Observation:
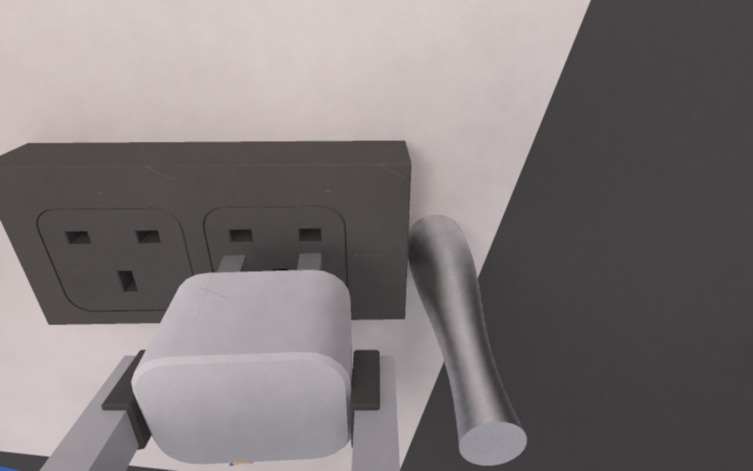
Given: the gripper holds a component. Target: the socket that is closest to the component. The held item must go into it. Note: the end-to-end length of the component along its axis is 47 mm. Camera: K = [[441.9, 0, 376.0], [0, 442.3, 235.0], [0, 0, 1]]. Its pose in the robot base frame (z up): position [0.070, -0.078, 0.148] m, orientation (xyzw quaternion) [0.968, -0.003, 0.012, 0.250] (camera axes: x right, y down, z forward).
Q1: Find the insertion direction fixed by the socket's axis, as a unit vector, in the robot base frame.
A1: [0.00, 0.00, -1.00]
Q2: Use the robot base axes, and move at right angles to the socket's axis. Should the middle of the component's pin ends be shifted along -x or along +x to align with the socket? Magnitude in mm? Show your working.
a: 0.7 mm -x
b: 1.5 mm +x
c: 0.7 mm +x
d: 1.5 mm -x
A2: Move right ≈ -1.7 mm, along [0.94, -0.34, 0.00]
Move farther from the camera ≈ -0.4 mm, along [-0.34, -0.94, 0.00]
x: -1.7 × 0.94 + -0.4 × -0.34 = -1.5 mm
=> d
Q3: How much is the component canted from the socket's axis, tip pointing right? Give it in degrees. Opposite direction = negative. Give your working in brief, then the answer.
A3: Tip at x=277, y=284
30 mm back along its center line: x=260, y=358
If it were straight, that would be at x=256, y=354
The difference has a component of 5.0 px right
At about 4.08 px/mm, that's 5.0 / 4.08 = 1.2 mm
Its rear end leans asin(1.2 / 30) = 2° that way, so its tip points left
=> -2
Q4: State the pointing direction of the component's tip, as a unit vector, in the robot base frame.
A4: [-0.03, 0.04, -1.00]
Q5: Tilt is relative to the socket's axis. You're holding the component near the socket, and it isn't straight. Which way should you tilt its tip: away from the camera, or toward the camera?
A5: away
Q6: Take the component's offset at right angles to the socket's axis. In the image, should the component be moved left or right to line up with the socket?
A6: Left
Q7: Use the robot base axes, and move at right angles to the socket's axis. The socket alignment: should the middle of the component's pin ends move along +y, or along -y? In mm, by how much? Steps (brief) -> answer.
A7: Move right ≈ -1.7 mm, along [0.94, -0.34, 0.00]
Move farther from the camera ≈ -0.4 mm, along [-0.34, -0.94, 0.00]
y: -1.7 × -0.34 + -0.4 × -0.94 = 1.0 mm
=> +y, 1.0 mm
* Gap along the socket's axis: 12.0 mm
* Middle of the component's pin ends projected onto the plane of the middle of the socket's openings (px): x=283, y=263
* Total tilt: 3°
